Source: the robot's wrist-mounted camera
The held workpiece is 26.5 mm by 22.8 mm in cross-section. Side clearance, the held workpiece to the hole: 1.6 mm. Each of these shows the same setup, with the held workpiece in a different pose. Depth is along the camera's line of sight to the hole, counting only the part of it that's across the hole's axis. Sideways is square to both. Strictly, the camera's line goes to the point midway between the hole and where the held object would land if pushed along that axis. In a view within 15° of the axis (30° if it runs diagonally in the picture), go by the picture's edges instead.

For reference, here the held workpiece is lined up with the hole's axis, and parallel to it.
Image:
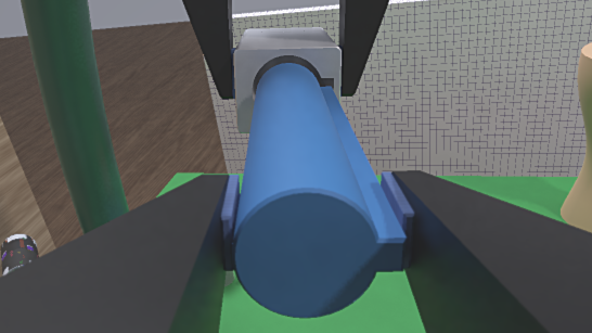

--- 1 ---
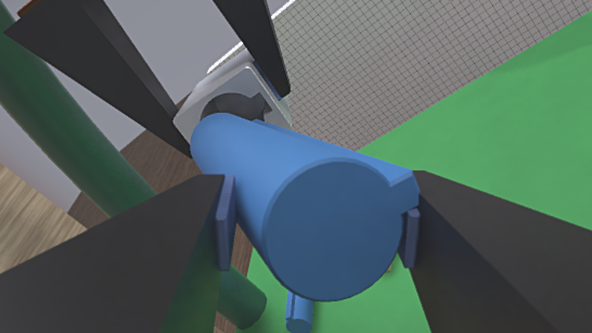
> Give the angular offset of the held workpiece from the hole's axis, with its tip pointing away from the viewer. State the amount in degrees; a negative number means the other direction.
14

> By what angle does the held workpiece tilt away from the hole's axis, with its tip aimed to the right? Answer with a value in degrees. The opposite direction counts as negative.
-10

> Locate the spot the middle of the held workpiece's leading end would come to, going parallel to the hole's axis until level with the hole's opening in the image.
(227, 126)

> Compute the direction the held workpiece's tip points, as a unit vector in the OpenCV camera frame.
[-0.22, -0.19, 0.96]

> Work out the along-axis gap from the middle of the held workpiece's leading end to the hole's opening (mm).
24.4

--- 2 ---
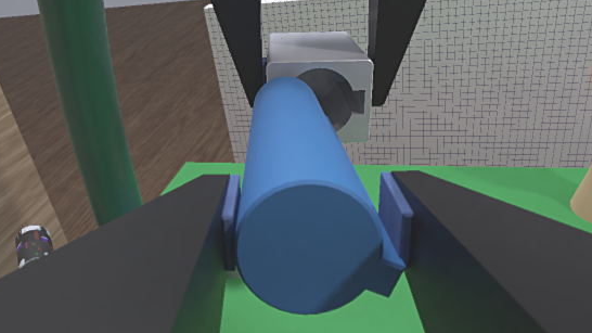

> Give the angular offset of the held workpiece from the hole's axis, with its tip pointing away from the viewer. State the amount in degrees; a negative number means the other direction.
5

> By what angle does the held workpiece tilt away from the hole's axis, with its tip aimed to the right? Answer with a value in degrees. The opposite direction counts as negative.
-2

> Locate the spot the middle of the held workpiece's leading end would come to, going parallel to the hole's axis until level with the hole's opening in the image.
(284, 102)

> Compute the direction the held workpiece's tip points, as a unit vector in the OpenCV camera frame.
[0.01, -0.33, 0.95]

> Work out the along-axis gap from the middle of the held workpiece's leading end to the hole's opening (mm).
7.8

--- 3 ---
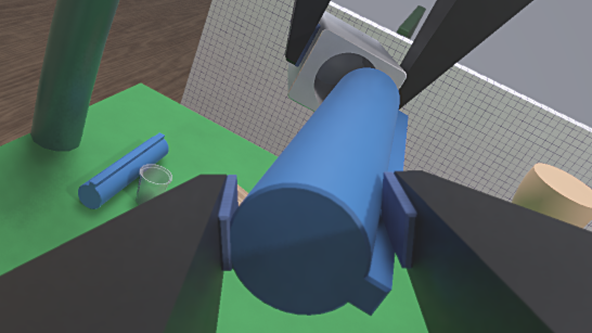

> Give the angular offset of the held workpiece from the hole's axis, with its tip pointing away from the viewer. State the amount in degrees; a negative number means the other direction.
9

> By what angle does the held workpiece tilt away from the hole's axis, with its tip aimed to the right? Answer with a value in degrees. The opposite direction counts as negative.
10

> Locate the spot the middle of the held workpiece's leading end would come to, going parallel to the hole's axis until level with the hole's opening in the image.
(356, 80)

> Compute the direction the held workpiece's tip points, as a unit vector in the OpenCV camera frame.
[0.27, -0.35, 0.90]

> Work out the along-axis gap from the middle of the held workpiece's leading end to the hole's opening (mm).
29.6

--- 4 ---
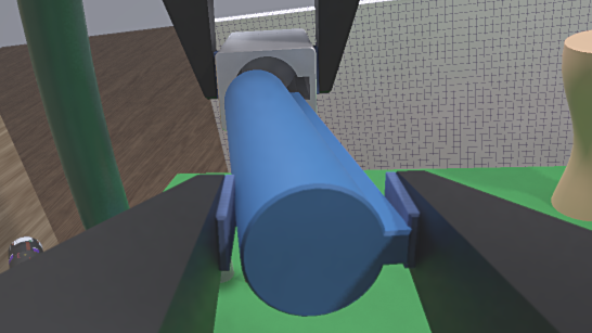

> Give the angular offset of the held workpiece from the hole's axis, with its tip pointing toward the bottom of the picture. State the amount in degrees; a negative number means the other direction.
1

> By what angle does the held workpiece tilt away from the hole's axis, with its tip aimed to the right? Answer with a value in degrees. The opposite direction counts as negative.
-6

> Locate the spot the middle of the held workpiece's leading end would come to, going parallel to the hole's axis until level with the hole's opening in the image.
(258, 90)

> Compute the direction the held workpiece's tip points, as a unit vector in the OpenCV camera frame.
[-0.09, -0.35, 0.93]

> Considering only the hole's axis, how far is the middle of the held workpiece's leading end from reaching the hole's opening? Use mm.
Hard to tell when looking along the axis: probably 17 to 39 mm. A side view would help.

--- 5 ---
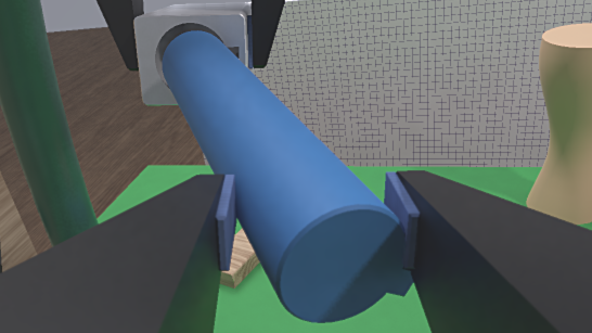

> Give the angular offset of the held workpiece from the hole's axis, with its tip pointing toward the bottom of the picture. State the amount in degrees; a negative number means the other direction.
-7

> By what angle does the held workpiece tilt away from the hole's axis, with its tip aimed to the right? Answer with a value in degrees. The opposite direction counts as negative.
-19

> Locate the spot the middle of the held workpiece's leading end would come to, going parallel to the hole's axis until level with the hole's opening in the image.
(199, 60)

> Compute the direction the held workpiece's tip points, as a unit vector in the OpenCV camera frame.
[-0.31, -0.47, 0.83]

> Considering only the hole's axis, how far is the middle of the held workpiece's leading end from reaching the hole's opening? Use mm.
Hard to tell when looking along the axis: probably 6 to 26 mm. A side view would help.

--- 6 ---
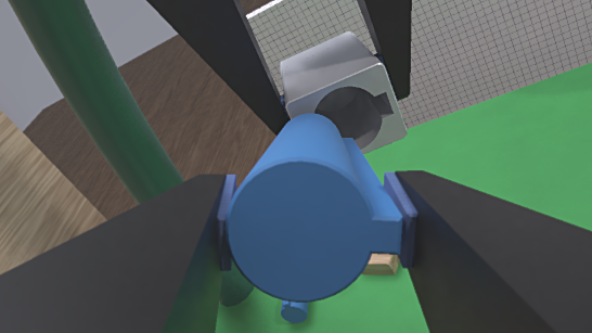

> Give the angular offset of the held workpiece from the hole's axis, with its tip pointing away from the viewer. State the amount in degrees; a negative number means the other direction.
15

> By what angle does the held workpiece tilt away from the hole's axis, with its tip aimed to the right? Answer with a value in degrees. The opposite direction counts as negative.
1

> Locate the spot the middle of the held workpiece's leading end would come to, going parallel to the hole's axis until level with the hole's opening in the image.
(307, 135)

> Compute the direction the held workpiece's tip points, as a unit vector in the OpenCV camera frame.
[0.10, -0.19, 0.98]

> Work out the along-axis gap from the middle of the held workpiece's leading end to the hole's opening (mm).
10.1

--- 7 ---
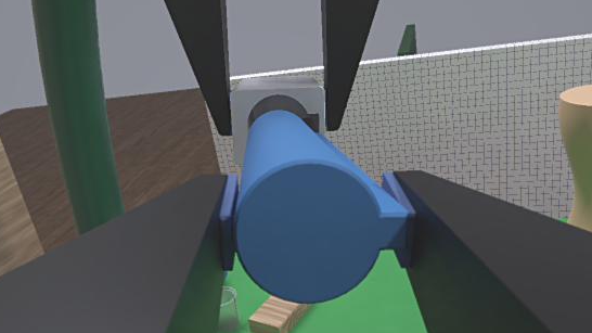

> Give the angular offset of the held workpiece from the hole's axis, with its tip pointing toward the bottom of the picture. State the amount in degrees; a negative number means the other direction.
4

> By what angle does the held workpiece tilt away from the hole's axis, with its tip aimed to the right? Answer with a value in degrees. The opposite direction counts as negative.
-2

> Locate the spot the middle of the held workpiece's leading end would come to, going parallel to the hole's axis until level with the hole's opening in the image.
(278, 129)

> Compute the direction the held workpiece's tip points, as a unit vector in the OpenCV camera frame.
[-0.01, -0.20, 0.98]

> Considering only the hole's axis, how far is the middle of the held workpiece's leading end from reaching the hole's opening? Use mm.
Hard to tell when looking along the axis: probably 24 to 47 mm. A side view would help.
